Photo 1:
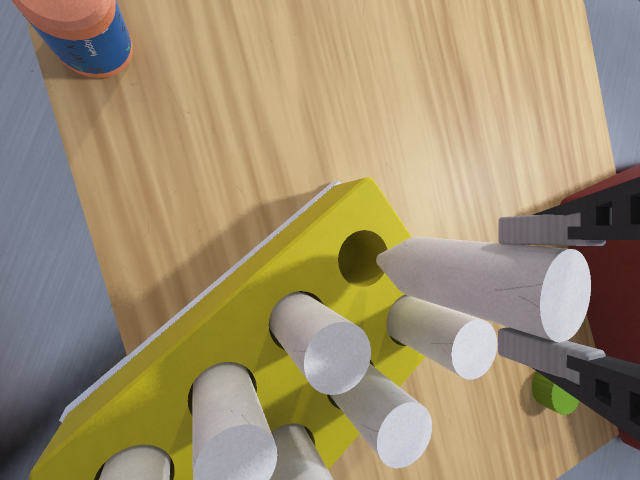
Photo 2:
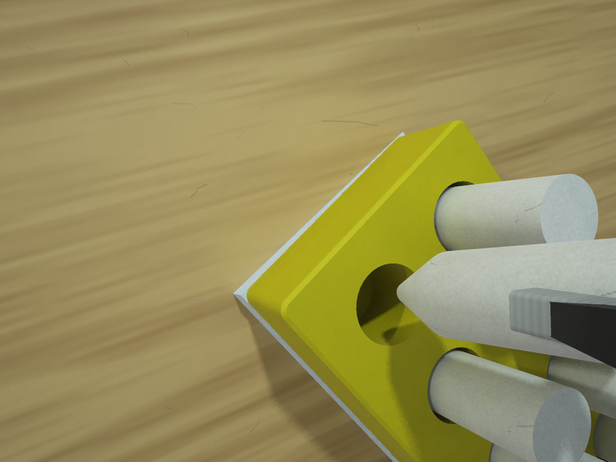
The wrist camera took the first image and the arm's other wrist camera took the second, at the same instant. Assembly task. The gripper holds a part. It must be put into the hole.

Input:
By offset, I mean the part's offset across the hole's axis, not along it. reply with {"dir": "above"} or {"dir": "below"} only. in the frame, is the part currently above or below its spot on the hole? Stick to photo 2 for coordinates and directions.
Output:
{"dir": "above"}
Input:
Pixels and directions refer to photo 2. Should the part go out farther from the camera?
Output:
Yes
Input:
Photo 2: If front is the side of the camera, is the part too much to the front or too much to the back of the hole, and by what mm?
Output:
Too much to the front, 1.5 mm.
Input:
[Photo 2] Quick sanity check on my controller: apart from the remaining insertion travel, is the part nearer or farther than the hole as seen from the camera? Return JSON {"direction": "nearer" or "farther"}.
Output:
{"direction": "nearer"}
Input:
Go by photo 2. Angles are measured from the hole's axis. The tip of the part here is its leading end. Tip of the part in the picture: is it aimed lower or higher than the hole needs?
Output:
lower
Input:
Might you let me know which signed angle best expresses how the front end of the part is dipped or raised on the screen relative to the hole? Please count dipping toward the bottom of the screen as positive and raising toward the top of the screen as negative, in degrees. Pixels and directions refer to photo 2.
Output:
+6°
